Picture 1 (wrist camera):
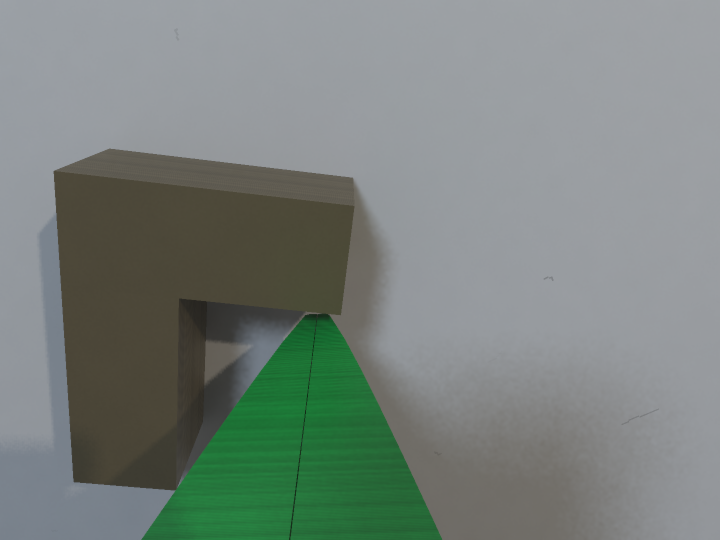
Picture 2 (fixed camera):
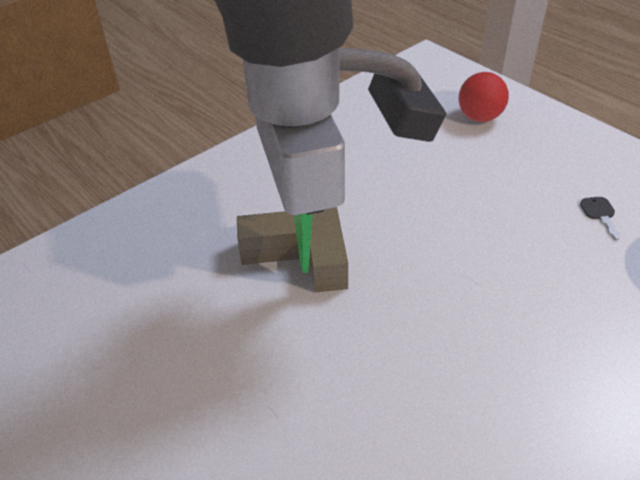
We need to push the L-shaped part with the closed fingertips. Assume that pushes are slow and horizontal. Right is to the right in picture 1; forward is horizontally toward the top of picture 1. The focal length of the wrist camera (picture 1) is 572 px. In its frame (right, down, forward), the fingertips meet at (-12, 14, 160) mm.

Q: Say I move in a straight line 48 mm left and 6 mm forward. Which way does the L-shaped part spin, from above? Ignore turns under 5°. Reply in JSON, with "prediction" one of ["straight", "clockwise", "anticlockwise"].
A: {"prediction": "straight"}
